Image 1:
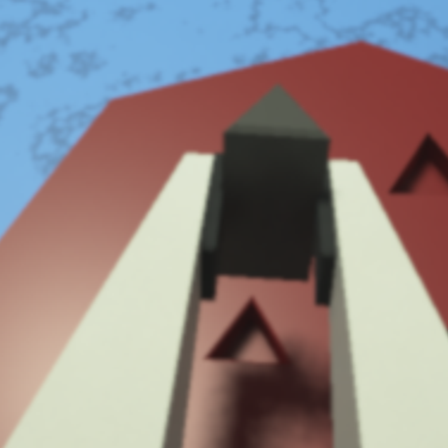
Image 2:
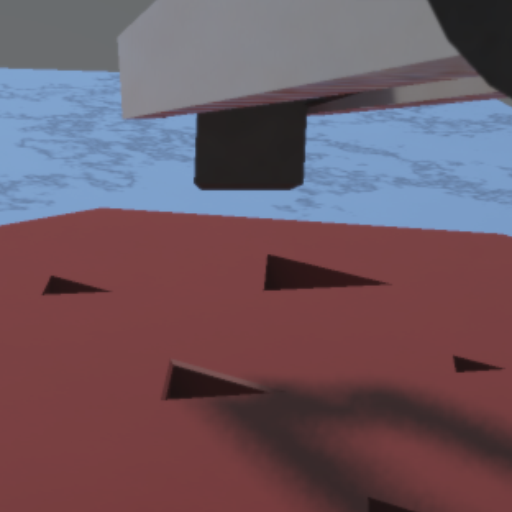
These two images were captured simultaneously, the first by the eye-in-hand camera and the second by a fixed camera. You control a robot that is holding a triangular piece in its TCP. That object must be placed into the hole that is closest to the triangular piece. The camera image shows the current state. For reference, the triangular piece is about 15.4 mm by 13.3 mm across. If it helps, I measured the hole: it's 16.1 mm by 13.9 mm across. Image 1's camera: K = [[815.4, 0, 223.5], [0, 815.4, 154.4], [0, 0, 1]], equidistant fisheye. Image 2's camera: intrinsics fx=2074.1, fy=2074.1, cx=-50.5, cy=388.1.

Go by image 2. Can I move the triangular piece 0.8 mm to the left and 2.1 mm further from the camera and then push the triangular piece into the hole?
Not yet. That move goes the wrong way. Tilt the triangular piece's back end 3 degrees to the right and 10 degrees nearer to the camera, pivoting on its tip. Move the triangular piece 0.8 mm to the left and 2.1 mm nearer to the camera. Then push it straight in.
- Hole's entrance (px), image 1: (249, 339)
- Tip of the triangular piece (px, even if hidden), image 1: (263, 263)
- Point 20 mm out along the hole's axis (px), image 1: (252, 286)
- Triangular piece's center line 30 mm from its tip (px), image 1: (277, 123)
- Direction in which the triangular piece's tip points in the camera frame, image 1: [-0.04, 0.77, 0.63]
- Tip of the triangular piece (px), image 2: (231, 188)
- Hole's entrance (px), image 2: (205, 383)
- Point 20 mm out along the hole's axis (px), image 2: (220, 232)
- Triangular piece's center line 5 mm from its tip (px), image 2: (233, 148)
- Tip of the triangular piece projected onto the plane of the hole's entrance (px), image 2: (212, 378)
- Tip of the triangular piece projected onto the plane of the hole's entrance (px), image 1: (258, 333)
